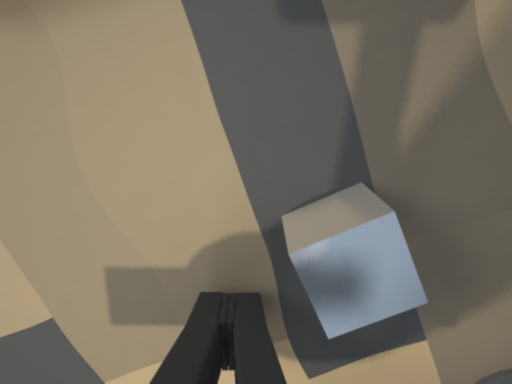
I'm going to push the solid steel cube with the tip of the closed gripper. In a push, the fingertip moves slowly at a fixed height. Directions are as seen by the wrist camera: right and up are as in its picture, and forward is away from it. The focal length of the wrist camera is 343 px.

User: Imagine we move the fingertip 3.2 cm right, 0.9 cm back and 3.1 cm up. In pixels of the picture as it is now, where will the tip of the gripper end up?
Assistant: (324, 234)

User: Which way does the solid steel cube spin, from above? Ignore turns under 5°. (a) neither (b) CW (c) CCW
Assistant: b
